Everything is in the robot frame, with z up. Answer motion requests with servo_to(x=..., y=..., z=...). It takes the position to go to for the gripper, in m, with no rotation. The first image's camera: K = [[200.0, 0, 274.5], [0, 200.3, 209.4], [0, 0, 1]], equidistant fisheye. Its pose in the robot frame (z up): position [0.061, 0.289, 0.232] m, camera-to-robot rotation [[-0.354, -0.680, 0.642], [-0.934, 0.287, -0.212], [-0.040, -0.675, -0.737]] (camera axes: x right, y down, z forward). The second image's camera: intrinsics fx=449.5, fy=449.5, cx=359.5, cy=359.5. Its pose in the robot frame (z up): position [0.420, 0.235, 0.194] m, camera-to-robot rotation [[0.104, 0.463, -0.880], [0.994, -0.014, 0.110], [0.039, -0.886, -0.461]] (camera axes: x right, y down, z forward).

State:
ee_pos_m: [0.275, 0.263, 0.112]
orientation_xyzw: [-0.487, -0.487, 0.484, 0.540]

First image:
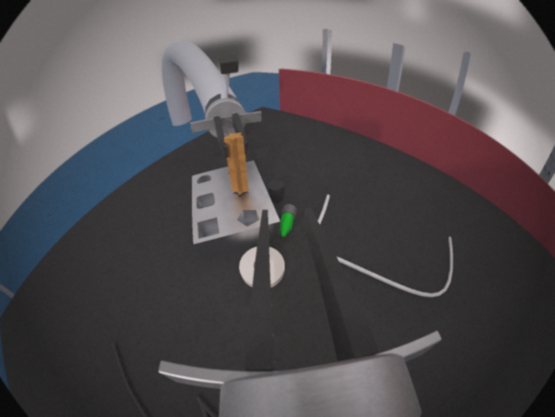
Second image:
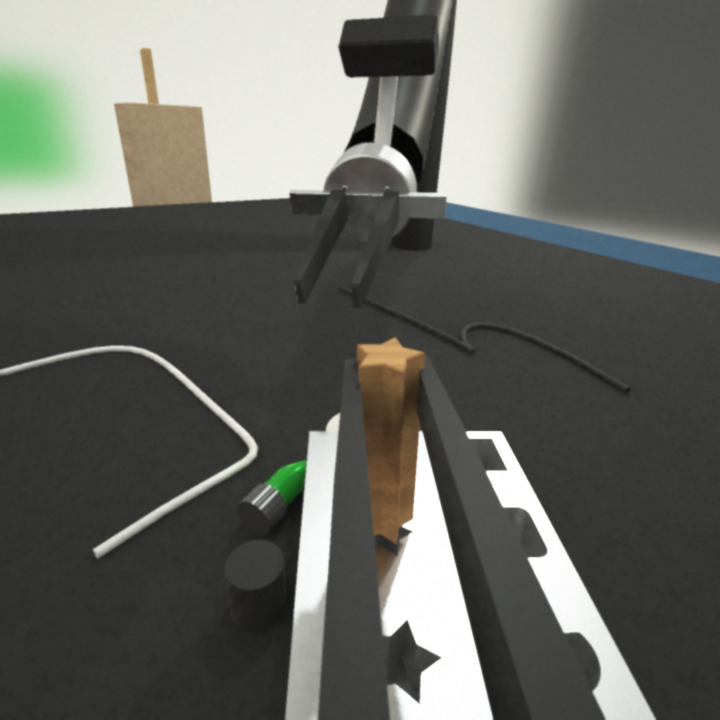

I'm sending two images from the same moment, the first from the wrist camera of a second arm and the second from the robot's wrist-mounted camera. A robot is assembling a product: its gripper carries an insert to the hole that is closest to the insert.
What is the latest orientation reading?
[-0.487, -0.487, 0.484, 0.540]
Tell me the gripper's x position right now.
0.275 m
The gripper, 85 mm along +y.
servo_to(x=0.275, y=0.348, z=0.112)
